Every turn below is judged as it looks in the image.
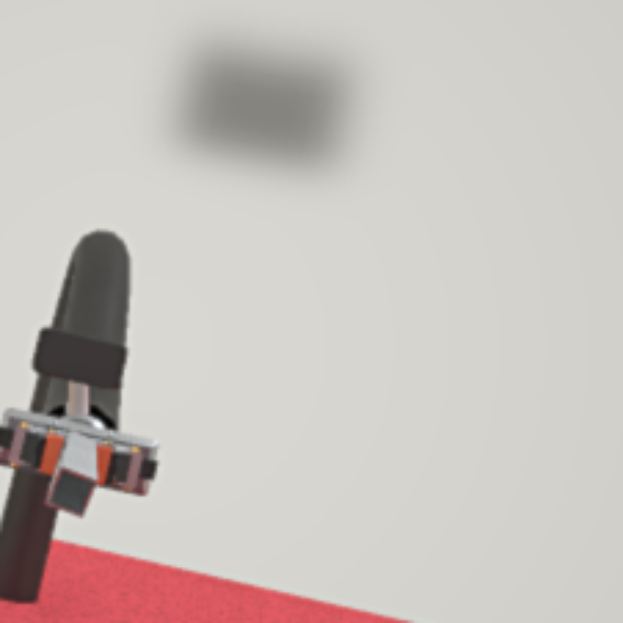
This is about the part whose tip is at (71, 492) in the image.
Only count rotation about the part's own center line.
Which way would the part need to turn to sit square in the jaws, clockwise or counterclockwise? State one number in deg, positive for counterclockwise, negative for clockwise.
10
